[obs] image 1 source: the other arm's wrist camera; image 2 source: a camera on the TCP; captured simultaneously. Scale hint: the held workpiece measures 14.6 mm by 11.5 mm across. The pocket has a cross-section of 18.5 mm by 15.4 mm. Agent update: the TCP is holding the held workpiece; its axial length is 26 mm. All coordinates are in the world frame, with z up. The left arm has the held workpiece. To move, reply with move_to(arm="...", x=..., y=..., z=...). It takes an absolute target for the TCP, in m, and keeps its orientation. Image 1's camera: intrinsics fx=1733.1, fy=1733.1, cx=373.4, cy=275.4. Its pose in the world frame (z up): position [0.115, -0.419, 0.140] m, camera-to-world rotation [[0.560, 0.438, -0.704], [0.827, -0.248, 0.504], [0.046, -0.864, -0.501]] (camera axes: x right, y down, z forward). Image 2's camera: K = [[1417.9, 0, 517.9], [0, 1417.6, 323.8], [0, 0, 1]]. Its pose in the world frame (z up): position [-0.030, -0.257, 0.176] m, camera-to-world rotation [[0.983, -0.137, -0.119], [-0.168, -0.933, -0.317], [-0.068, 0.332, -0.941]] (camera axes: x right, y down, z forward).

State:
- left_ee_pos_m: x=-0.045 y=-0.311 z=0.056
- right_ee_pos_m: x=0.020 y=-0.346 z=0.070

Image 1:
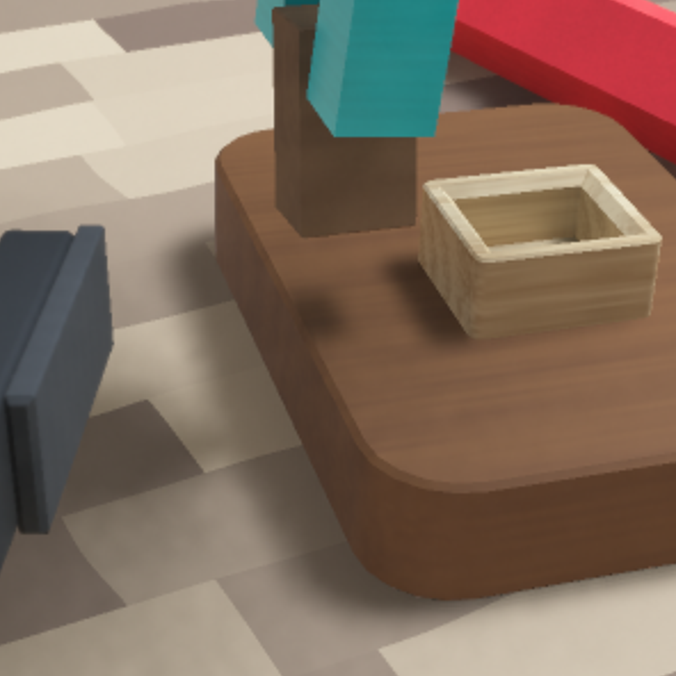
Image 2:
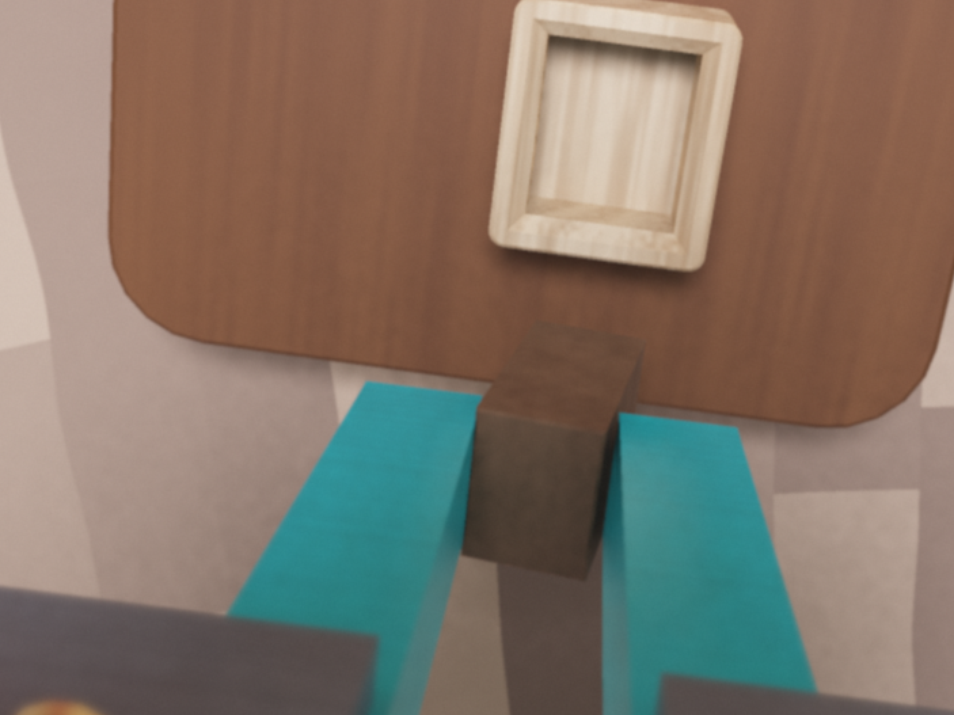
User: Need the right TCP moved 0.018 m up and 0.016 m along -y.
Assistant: move_to(arm="right", x=0.020, y=-0.362, z=0.088)
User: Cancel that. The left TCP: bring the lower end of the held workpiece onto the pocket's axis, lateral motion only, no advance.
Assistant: move_to(arm="left", x=-0.038, y=-0.285, z=0.056)
